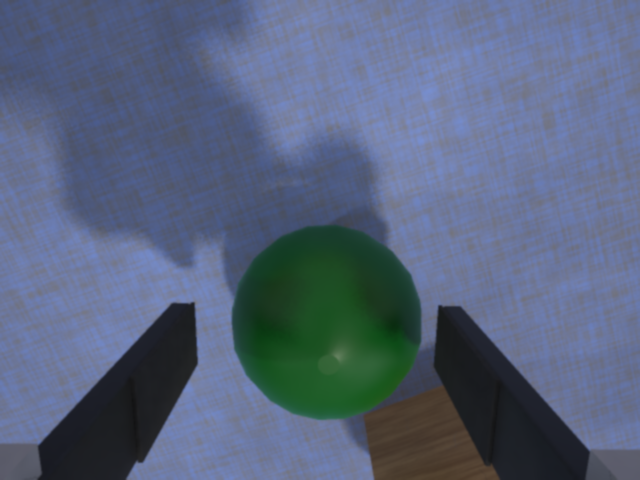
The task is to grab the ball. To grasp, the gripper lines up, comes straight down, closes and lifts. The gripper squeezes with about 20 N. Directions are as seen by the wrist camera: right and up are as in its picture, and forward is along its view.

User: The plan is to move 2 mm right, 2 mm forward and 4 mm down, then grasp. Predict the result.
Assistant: It slips out of the fingers as they lift.

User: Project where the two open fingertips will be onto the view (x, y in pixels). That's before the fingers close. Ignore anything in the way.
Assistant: (207, 346) and (441, 348)
